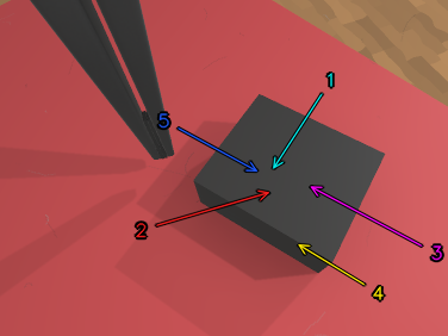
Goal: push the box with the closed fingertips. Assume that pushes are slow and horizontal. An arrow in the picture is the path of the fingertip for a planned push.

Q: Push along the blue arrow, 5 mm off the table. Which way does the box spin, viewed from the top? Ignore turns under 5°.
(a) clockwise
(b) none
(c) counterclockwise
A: b
